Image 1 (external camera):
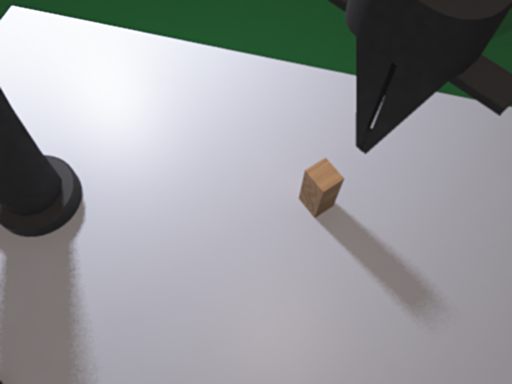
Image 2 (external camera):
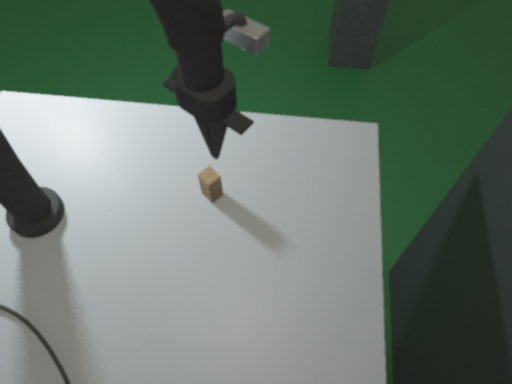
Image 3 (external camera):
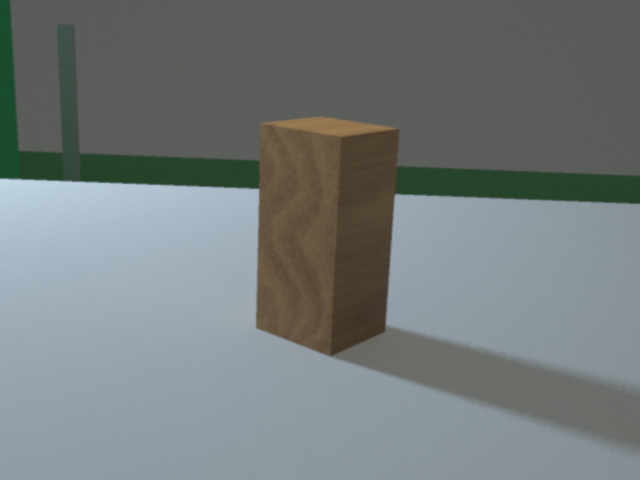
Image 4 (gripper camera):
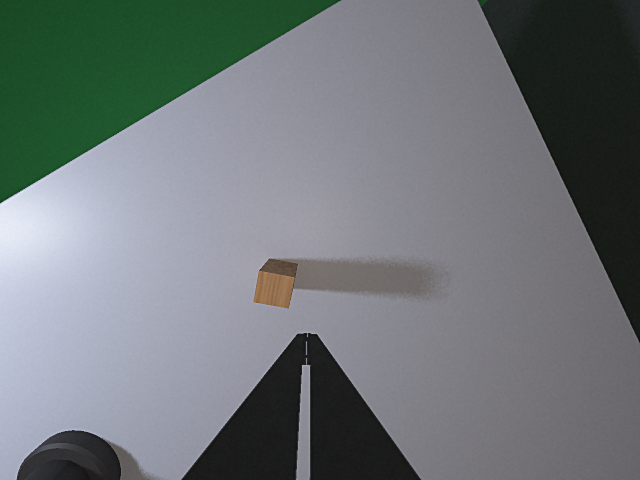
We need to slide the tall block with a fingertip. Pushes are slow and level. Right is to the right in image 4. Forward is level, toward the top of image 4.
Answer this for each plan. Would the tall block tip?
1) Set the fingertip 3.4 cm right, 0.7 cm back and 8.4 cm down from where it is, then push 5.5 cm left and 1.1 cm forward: Yes
